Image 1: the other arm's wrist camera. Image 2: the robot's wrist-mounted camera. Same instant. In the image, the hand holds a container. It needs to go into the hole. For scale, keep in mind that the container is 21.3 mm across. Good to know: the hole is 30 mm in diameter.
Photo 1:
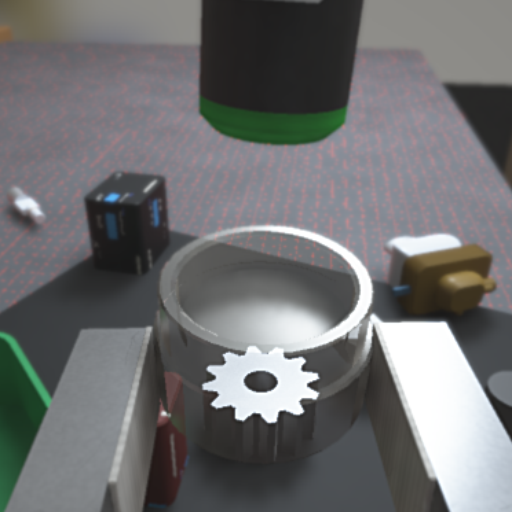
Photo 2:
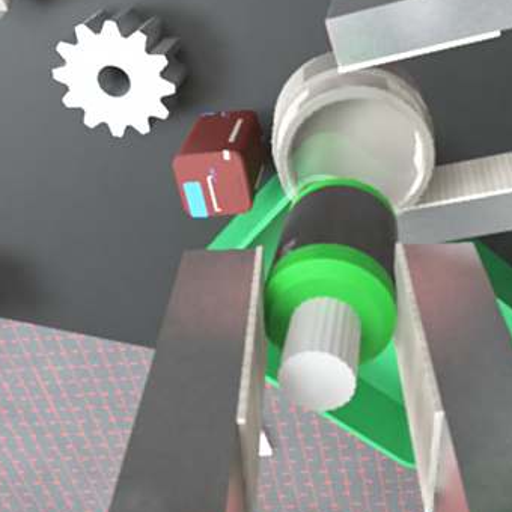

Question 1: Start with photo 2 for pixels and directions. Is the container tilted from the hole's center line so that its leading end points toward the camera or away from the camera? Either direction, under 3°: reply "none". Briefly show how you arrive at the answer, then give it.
If it were straight, the container would be seen about 31° from end-on
It's seen about 30° from end-on
Its rear end leans 31 - 30 = 1° toward the camera, so its leading end points away from the camera
Answer: none
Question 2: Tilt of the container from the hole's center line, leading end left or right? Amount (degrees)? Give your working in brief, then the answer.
Leading end at [342, 223]
30 mm back along its center line: [326, 320]
If it were straight, that would be at [353, 323]
The difference has a component of 25.9 px left
At about 6.53 px/mm, that's 25.9 / 6.53 = 4.0 mm
Its rear end leans asin(4.0 / 30) = 8° that way, so its leading end points right
Answer: Right, 8°
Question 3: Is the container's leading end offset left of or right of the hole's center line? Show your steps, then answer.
Leading end at [342, 223], hole at [356, 162]
Gap along the axis ≈ 24.7 mm
Pushed straight in, it lands at [337, 167]
Its miss has a component of 20.0 px left
Scale that way ≈ 4.41 px/mm
Offset = 20.0 / 4.41 = 4.5 mm
Answer: Left
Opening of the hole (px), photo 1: [265, 280]
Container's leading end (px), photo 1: [270, 127]
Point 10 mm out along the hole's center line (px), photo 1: [267, 229]
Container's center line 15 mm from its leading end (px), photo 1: [280, 16]
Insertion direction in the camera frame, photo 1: [0.00, 0.79, 0.62]
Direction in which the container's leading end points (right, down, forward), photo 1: [-0.06, 0.86, 0.51]
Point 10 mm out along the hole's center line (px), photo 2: [359, 182]
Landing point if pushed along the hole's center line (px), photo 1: [265, 264]
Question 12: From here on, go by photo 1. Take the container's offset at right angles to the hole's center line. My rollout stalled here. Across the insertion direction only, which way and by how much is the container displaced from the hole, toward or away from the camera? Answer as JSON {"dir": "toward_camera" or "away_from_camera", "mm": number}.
{"dir": "away_from_camera", "mm": 4.5}
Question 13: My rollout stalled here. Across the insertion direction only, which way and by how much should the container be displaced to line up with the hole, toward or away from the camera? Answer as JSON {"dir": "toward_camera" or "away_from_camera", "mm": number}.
{"dir": "toward_camera", "mm": 4.5}
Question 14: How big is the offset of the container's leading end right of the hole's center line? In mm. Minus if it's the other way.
-0.1
